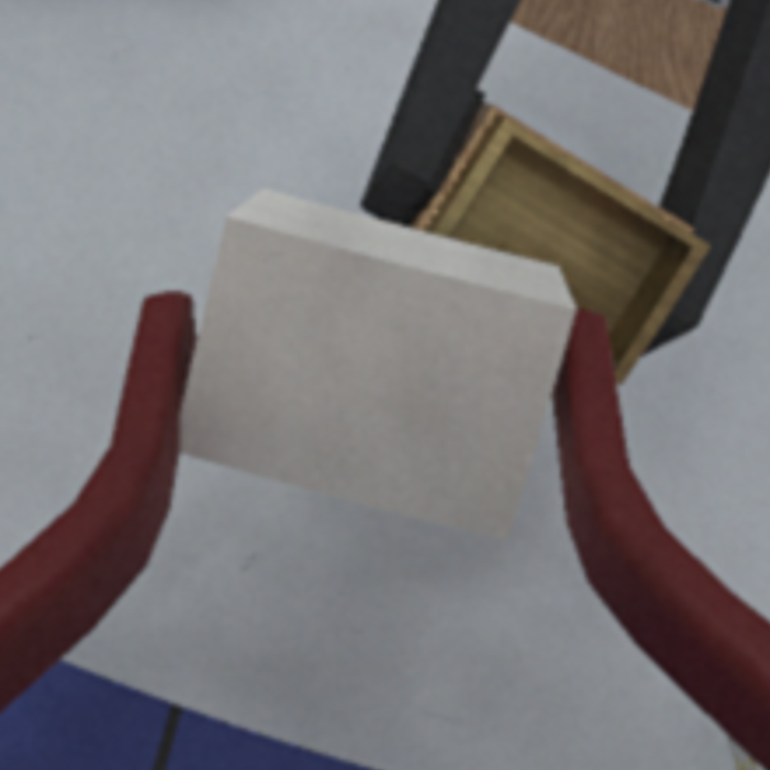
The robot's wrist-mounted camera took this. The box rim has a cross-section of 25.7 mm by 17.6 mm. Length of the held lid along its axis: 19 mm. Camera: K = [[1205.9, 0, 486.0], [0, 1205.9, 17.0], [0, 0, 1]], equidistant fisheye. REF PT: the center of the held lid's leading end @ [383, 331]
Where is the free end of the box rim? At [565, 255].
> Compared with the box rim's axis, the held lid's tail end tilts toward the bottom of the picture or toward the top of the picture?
Down
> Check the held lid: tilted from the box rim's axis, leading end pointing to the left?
No
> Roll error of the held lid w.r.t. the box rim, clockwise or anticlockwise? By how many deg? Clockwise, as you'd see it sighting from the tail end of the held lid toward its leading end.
17° anticlockwise
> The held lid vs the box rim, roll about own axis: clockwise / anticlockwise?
Anticlockwise
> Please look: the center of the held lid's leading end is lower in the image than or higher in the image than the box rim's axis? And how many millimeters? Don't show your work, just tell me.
6.2 mm lower
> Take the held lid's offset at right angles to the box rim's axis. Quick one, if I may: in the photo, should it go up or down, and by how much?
Up, 6.2 mm
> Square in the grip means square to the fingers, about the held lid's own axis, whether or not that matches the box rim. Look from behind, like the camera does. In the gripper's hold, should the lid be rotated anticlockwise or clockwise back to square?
It should be rotated anticlockwise by 12 degrees.
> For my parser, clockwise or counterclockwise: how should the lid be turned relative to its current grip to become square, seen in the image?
counterclockwise
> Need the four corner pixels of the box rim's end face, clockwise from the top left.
[505, 118], [710, 245], [622, 385], [414, 262]
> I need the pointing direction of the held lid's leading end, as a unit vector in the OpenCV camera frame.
[-0.02, 0.02, 1.00]
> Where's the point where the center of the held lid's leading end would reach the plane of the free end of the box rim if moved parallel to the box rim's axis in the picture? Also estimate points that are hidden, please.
[384, 315]
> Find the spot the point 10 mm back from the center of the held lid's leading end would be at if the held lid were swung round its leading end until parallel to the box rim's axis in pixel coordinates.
[382, 354]
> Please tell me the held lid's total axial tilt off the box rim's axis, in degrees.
3
